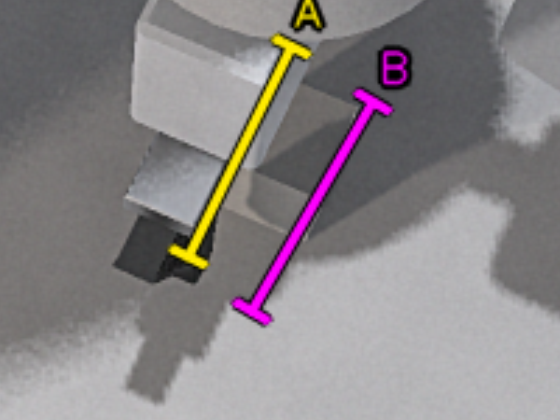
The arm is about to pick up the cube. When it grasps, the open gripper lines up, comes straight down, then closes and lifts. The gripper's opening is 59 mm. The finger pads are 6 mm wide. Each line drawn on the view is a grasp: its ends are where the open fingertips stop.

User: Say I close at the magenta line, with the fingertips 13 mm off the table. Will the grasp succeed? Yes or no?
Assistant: Yes
